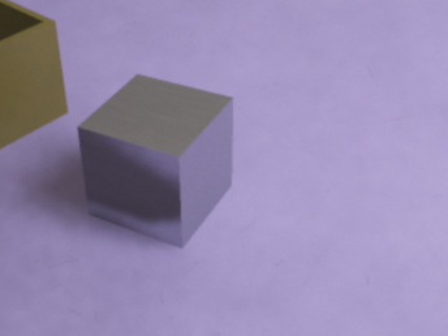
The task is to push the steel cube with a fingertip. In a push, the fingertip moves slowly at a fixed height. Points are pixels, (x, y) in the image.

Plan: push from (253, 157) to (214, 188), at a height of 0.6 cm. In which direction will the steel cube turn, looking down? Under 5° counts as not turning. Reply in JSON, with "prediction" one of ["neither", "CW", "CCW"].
{"prediction": "CW"}
